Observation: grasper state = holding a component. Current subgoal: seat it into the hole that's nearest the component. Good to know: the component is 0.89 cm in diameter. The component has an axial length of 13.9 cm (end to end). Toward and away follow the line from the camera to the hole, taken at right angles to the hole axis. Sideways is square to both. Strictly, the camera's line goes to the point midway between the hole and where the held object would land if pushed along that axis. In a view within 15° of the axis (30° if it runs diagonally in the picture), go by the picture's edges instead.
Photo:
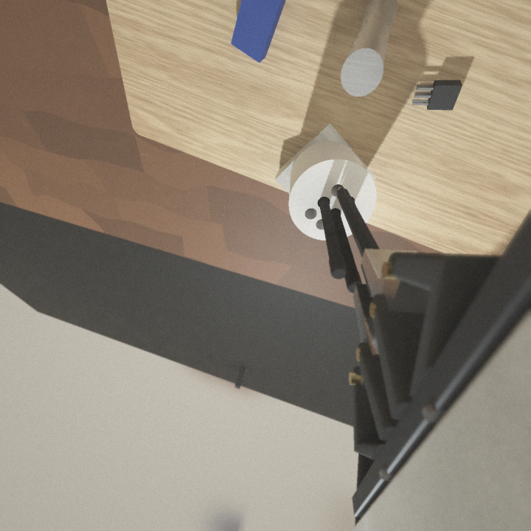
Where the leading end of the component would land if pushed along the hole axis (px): [339, 186]
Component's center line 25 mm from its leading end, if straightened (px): [343, 199]
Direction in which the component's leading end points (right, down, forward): [0.09, -0.54, 0.84]
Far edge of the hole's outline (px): [339, 196]
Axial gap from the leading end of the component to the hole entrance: 1.1 mm
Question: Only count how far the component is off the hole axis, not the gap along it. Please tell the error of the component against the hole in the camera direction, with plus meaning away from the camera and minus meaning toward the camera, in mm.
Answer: -2.6 mm
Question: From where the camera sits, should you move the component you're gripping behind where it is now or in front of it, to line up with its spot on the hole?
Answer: Behind
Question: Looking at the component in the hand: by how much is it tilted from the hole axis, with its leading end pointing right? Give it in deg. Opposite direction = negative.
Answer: -1
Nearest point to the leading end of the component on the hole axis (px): [337, 191]
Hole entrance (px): [337, 190]
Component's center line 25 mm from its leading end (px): [343, 197]
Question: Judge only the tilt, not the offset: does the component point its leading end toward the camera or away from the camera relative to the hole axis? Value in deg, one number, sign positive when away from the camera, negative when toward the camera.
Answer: 3
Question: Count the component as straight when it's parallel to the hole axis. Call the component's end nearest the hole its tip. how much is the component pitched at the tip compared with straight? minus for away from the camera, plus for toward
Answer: -3°
